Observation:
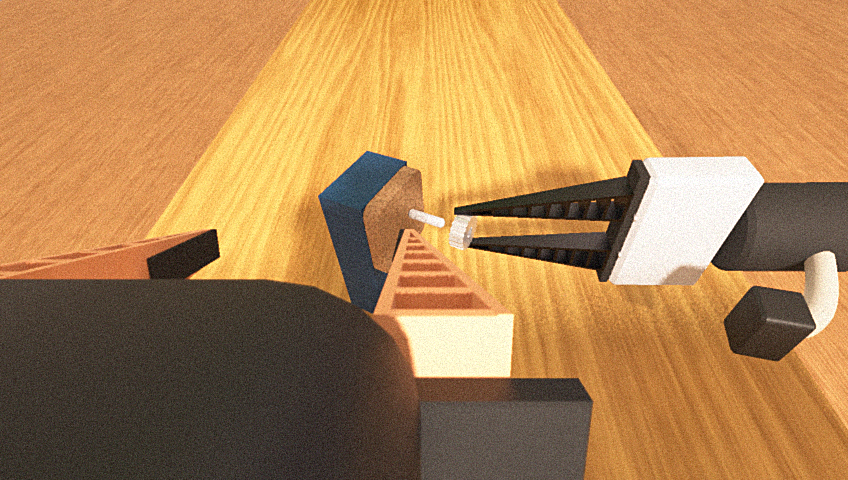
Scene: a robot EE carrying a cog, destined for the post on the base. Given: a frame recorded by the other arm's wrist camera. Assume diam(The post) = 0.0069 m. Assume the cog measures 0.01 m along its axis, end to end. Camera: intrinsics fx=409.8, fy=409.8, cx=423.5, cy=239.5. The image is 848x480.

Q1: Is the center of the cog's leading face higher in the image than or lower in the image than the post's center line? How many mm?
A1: higher, 0.3 mm

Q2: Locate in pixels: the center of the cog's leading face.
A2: [456, 227]

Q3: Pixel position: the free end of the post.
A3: [443, 223]

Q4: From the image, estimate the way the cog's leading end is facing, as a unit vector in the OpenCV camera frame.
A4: [-0.88, -0.31, 0.36]

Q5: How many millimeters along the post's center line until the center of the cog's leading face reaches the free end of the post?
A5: 10.2 mm

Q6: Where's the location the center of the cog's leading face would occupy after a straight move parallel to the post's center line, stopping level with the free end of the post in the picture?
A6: [443, 223]

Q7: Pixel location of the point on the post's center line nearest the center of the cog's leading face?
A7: [456, 228]

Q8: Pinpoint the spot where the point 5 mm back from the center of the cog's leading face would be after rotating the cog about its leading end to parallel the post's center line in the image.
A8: [463, 229]
